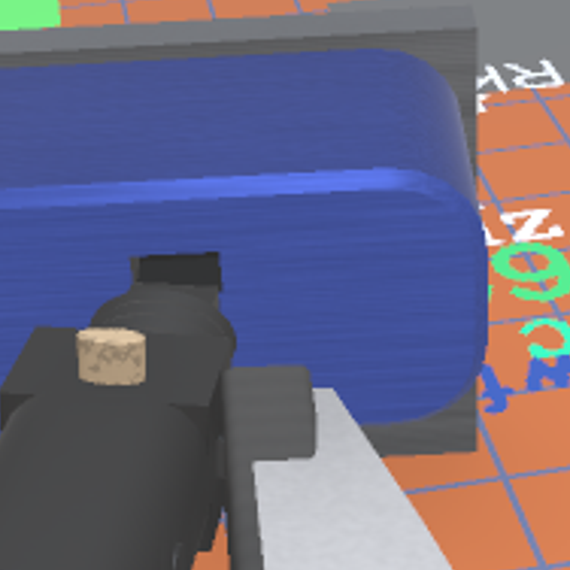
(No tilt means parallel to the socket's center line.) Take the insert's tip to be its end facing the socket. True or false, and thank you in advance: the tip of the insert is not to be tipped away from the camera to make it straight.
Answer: True
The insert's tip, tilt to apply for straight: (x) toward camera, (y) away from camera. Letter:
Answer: x
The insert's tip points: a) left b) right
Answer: b
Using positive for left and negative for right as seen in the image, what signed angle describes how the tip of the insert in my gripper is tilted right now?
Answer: -7.6°
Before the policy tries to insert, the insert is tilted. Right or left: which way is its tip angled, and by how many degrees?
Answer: Right, 7.6 degrees
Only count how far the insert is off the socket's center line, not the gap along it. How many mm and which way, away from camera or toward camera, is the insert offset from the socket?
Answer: 3 mm toward the camera.
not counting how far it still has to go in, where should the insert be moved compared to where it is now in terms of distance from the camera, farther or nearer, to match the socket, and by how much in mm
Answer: farther, 3 mm
